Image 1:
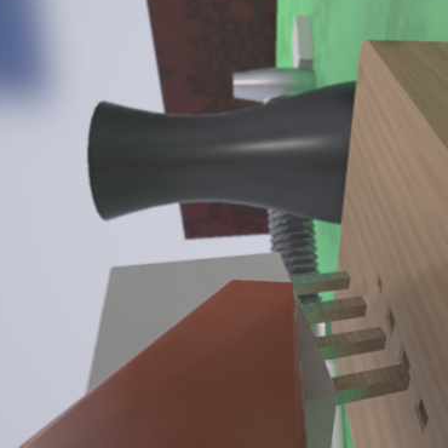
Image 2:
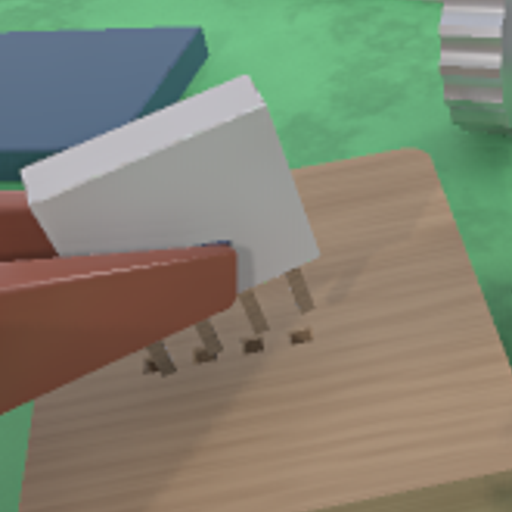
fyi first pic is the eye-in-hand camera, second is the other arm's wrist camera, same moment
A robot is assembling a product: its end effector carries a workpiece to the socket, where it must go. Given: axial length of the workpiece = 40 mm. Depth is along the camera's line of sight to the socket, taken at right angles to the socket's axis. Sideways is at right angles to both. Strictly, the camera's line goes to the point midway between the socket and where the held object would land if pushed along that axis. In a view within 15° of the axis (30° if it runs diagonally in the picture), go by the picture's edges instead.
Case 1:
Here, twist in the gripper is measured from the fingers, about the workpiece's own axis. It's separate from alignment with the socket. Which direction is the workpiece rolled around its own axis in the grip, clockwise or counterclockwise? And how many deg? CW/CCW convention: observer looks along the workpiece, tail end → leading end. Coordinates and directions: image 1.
clockwise, 9 deg
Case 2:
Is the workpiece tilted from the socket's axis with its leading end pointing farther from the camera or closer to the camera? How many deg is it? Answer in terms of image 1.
farther, 8 deg
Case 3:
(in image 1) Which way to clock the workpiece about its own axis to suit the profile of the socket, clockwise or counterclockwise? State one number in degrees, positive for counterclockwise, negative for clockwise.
-12
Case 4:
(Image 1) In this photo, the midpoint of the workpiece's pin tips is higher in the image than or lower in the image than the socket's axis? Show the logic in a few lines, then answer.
Leading end at x=372, y=321, socket at x=396, y=340
Gap along the axis ≈ 3.8 mm
Pushed straight in, it lands at x=394, y=318
Its miss has a component of 21.2 px up in the image
Scale that way ≈ 6.52 px/mm
Offset = 21.2 / 6.52 = 3.3 mm
Final answer: higher
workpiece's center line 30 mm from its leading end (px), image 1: x=175, y=352
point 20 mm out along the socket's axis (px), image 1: x=272, y=355
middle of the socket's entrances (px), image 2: x=228, y=349
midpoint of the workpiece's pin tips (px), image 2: x=237, y=338
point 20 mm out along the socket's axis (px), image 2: x=199, y=249
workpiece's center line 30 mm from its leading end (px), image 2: x=168, y=192
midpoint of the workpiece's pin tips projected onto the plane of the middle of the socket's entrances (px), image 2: x=243, y=355
